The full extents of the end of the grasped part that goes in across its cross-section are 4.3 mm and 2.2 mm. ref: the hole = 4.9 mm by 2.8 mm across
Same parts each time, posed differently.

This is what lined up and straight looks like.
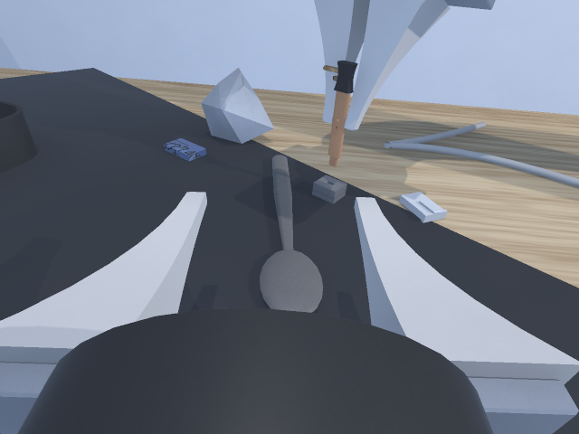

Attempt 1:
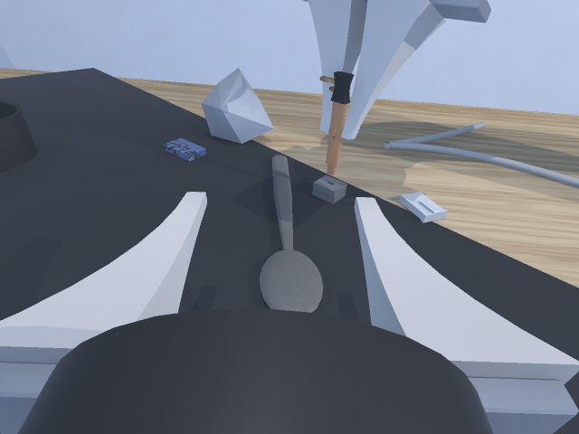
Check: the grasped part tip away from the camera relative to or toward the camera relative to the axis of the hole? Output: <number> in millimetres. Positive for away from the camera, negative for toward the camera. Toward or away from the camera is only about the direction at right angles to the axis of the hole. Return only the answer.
-1
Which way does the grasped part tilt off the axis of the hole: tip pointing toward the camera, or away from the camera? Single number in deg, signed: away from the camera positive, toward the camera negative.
1
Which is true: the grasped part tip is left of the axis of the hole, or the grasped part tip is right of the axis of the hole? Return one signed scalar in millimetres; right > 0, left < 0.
-1
